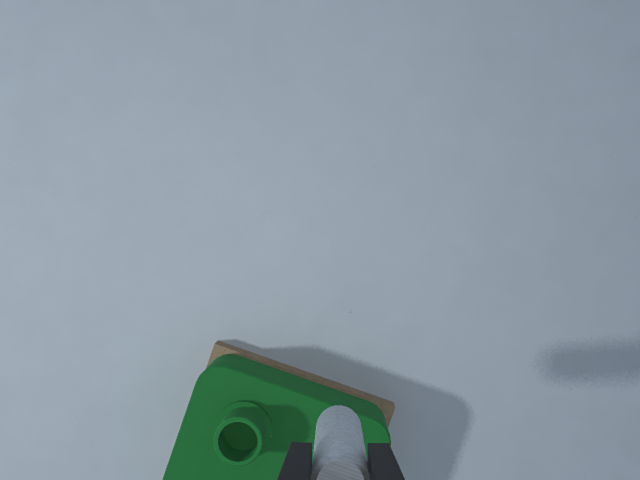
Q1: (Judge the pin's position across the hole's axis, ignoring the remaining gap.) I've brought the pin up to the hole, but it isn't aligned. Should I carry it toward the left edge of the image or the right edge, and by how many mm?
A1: The left edge, 31.3 mm

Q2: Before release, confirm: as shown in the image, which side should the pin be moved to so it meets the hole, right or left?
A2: Left

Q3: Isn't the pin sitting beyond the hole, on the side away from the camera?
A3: No

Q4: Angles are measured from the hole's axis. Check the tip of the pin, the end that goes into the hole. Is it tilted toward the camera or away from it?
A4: Away from it
